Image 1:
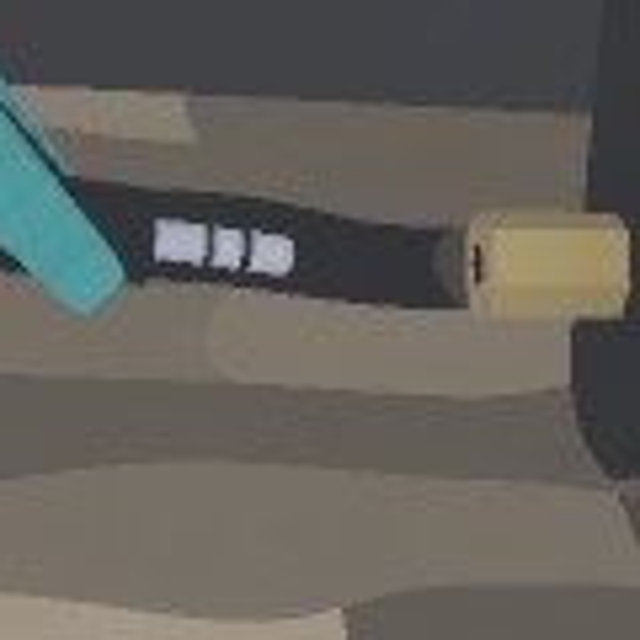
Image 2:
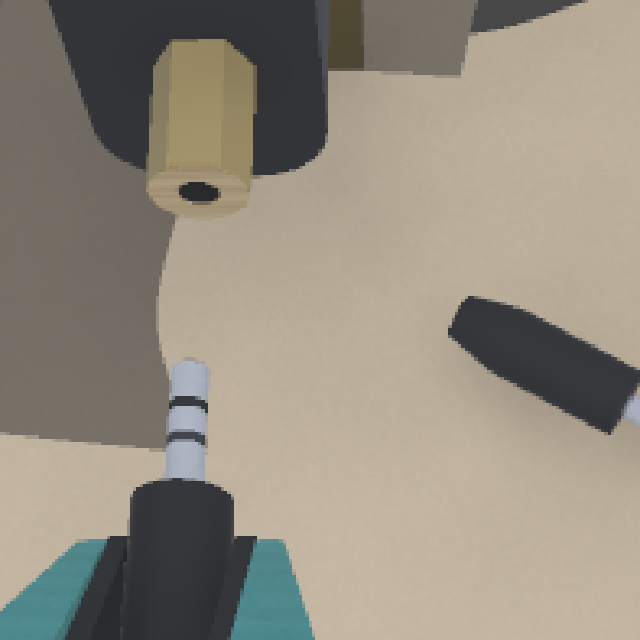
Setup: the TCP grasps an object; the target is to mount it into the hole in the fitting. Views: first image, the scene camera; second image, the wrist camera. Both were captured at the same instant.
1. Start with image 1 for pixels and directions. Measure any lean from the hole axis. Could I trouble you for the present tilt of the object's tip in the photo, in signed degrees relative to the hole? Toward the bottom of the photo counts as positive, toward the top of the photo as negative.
+7°
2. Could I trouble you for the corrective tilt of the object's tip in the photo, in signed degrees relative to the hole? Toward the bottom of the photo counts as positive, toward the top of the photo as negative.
-7°
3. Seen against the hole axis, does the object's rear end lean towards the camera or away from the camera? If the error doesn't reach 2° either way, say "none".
towards
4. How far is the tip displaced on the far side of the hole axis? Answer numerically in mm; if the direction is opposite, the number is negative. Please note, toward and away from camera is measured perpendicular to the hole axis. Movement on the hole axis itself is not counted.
-0.3
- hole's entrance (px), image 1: (478, 264)
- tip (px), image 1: (291, 256)
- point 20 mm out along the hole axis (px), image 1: (274, 263)
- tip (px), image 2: (190, 366)
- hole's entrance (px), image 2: (199, 192)
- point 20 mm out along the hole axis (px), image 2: (190, 384)
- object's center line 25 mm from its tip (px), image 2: (176, 617)
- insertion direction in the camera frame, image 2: [0.00, -0.96, 0.30]
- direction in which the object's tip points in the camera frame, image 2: [-0.01, -0.91, 0.42]
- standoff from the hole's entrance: 18.4 mm
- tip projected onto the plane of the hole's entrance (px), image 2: (198, 188)
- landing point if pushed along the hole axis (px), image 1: (478, 257)
